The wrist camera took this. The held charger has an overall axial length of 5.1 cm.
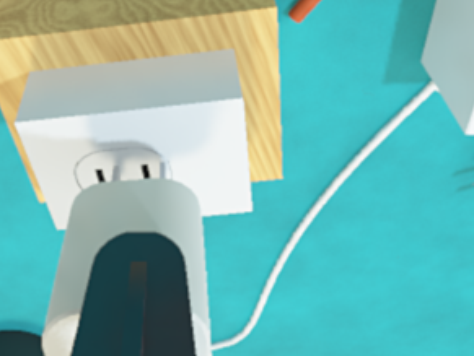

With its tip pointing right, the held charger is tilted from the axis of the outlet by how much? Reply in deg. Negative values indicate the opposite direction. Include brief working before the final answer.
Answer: Tip at (140, 172)
10 mm back along its center line: (138, 198)
If it were straight, that would be at (139, 203)
The difference has a component of 1.1 px left
At about 3.87 px/mm, that's 1.1 / 3.87 = 0.3 mm
Its back end leans asin(0.3 / 10) = 2° that way, so its tip points right
=> 2

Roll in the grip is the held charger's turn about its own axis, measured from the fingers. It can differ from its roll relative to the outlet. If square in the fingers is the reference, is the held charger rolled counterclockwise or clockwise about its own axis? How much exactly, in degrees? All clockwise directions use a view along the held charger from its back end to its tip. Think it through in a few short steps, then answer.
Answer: Across its tip, its midline runs from (114, 174) to (166, 170)
Square in the fingers, that would run from (114, 172) to (166, 172)
So it's rolled about 5° counterclockwise
=> Counterclockwise, 5°

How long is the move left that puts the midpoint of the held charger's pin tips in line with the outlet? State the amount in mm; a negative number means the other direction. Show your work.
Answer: Tip at (140, 172), outlet at (123, 175)
Gap along the axis ≈ 0.8 mm
Pushed straight in, it lands at (140, 169)
Its miss has a component of 17.0 px right
Scale that way ≈ 3.63 px/mm
Offset = 17.0 / 3.63 = 4.7 mm
=> 4.7

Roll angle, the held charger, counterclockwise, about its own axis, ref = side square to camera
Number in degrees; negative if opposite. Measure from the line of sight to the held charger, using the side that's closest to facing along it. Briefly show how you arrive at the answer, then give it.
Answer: Across its tip, its midline runs from (114, 174) to (166, 170)
Square to the camera, that would run from (114, 170) to (166, 173)
So it's rolled about 10° counterclockwise
=> 10

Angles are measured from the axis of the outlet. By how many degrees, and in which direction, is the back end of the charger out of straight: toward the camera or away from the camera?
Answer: 10°, toward the camera

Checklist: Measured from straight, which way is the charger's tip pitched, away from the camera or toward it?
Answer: The tip is pitched 10° away from the camera.

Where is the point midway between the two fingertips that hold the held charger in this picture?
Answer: (142, 288)

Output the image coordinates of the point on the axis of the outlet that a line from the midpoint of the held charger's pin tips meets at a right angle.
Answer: (123, 177)
